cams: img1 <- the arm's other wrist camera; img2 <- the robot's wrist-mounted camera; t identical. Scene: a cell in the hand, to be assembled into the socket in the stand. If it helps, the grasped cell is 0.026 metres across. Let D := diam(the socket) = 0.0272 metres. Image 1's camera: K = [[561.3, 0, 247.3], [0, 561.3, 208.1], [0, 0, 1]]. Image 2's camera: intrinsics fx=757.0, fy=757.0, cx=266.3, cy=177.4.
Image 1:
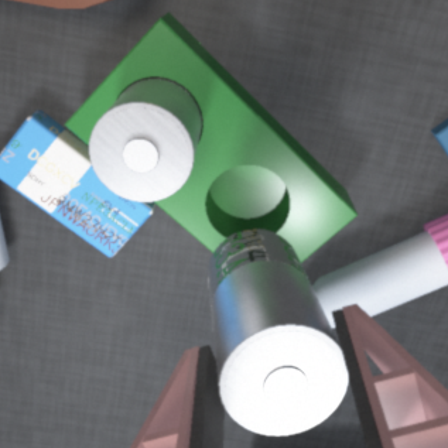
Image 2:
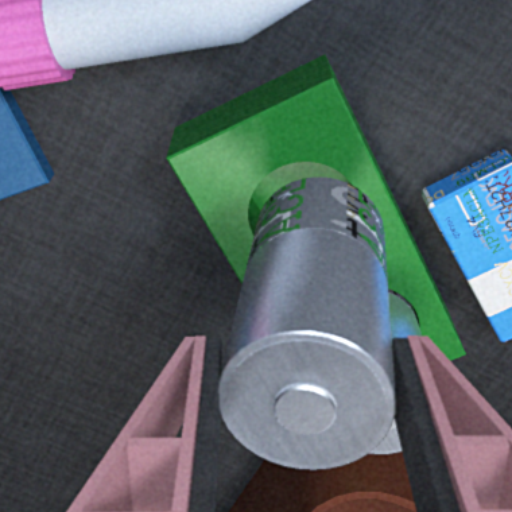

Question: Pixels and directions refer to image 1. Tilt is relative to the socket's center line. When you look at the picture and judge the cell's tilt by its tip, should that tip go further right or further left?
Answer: The tip should go further right.
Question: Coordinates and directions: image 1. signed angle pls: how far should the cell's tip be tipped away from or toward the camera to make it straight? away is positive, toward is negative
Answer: -4°
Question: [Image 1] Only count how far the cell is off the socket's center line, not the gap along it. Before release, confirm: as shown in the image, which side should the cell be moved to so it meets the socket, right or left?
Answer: Left
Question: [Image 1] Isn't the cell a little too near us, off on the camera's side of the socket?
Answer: No
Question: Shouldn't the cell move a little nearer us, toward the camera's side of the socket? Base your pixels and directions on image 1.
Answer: Yes
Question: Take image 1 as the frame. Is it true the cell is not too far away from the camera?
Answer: No
